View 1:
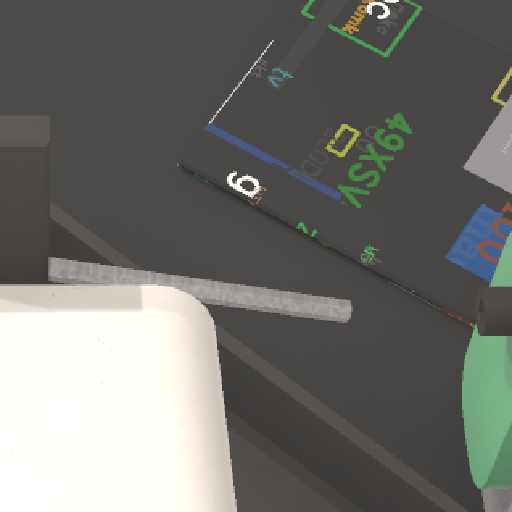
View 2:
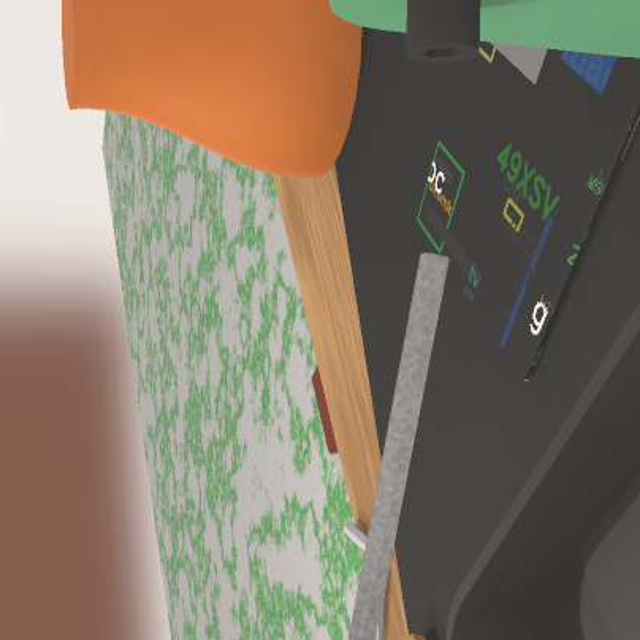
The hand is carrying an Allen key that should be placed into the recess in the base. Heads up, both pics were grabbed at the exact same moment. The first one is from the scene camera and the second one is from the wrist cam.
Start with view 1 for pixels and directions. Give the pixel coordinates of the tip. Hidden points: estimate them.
(349, 312)
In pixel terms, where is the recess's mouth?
(480, 311)
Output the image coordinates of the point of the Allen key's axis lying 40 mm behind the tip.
(92, 275)
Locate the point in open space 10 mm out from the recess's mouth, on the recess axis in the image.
(416, 311)
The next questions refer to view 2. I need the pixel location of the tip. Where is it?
(435, 254)
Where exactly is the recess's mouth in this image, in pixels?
(442, 53)
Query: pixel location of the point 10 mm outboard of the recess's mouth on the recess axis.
(440, 153)
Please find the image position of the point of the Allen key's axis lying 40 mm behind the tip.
(368, 602)
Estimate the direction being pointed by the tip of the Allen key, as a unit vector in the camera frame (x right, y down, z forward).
[0.17, -0.97, -0.18]
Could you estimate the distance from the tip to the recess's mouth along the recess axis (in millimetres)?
21 mm
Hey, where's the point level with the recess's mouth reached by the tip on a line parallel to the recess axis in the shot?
(438, 51)
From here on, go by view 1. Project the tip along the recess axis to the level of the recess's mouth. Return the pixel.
(482, 311)
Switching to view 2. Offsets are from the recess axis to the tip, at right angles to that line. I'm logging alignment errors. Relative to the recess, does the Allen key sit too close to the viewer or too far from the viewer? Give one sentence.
It sits too close to the viewer.
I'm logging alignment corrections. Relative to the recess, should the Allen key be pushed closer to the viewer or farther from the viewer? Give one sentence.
It should be pushed farther from the viewer.
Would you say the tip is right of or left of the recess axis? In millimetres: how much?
0 mm
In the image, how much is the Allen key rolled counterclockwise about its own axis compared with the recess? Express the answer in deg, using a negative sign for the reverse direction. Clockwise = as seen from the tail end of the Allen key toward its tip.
21
